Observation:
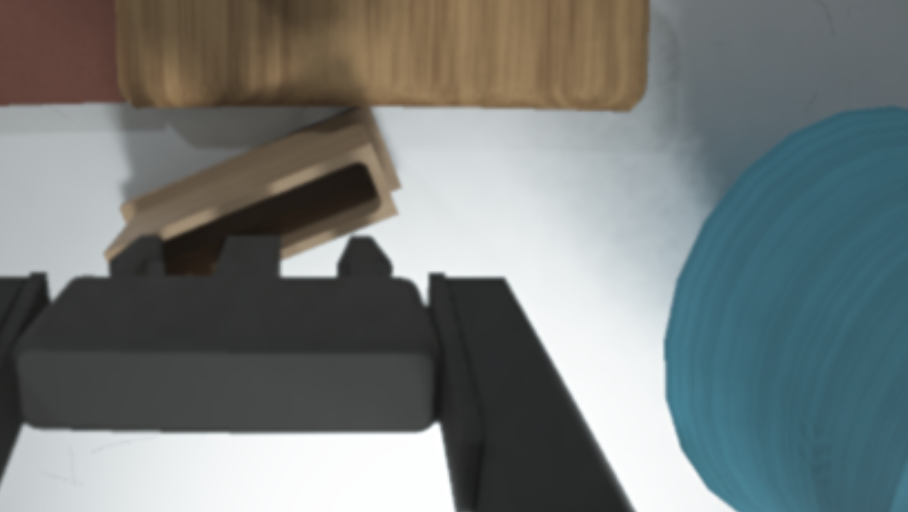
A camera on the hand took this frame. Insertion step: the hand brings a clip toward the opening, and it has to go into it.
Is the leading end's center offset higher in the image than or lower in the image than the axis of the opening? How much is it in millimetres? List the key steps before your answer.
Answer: Leading end at (255, 257), opening at (248, 233)
Gap along the axis ≈ 1.5 mm
Pushed straight in, it lands at (255, 254)
Its miss has a component of 20.9 px toward the bottom of the picture
Scale that way ≈ 7.34 px/mm
Offset = 20.9 / 7.34 = 2.8 mm
Answer: 2.8 mm lower
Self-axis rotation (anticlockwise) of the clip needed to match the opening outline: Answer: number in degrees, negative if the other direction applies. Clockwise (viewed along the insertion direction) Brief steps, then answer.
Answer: Across its leading end, its midline runs from (138, 257) to (374, 258)
Matched to the opening, that would run from (148, 300) to (365, 213)
So it's rolled about 22° clockwise
Answer: 22
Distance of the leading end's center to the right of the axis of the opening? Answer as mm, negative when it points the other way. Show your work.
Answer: Leading end at (255, 257), opening at (248, 233)
Gap along the axis ≈ 1.5 mm
Pushed straight in, it lands at (255, 254)
Its miss has a component of 6.7 px to the right
Scale that way ≈ 7.53 px/mm
Offset = 6.7 / 7.53 = 0.9 mm
Answer: 0.9
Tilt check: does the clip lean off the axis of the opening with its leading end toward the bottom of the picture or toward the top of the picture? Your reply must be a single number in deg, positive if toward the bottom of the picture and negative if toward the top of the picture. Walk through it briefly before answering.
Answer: Leading end at (255, 257)
30 mm back along its center line: (237, 331)
If it were straight, that would be at (238, 330)
The difference has a component of 0.7 px toward the bottom of the picture
At about 9.22 px/mm, that's 0.7 / 9.22 = 0.1 mm
Its tail end leans asin(0.1 / 30) = 0° that way
Answer: 0
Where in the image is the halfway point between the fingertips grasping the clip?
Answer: (236, 306)
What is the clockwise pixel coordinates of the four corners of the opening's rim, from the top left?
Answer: (116, 259), (364, 158), (385, 208), (138, 306)
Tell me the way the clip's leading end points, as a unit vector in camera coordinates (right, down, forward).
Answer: [0.01, -0.26, 0.96]
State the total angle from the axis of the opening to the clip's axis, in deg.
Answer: 0
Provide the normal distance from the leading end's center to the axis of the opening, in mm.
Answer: 3.0
